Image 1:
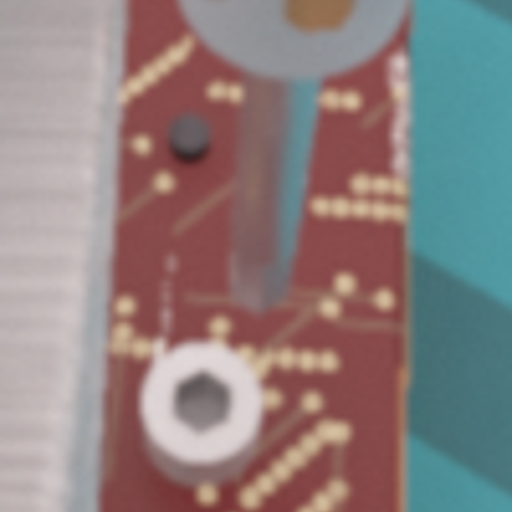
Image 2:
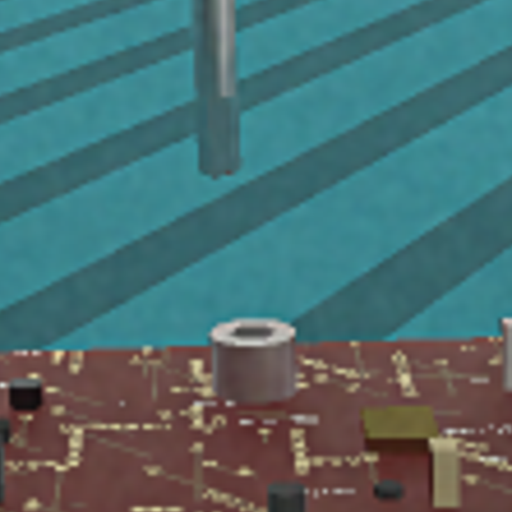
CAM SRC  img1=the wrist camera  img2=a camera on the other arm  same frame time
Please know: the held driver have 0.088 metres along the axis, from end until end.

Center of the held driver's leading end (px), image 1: x=258, y=284
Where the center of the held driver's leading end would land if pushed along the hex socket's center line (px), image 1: x=251, y=368
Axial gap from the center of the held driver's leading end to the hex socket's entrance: 19.5 mm
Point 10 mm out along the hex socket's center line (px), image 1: x=202, y=361
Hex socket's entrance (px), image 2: x=252, y=332

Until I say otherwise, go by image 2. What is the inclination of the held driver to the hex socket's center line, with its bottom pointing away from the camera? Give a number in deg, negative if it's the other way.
-1

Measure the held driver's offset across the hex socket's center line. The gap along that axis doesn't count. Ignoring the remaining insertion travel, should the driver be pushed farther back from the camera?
No.
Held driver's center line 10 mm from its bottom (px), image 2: x=216, y=93
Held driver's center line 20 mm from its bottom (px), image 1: x=270, y=178

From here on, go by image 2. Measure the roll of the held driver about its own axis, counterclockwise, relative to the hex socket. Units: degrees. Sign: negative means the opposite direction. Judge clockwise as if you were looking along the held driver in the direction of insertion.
+4

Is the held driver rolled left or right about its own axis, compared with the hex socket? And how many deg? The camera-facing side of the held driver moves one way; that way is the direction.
4° right
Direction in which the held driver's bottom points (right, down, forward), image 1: [-0.02, 0.60, 0.80]
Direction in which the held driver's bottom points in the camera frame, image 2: [0.05, 0.98, 0.19]
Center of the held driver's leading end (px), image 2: x=220, y=172
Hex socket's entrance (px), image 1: x=202, y=401
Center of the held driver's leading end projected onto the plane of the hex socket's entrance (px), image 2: x=225, y=322

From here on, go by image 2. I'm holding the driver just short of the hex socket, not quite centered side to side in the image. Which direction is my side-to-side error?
Leftward.

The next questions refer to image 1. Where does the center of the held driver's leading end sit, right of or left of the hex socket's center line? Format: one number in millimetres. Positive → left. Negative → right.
-4.3

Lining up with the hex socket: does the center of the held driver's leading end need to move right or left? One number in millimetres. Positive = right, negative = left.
-4.3
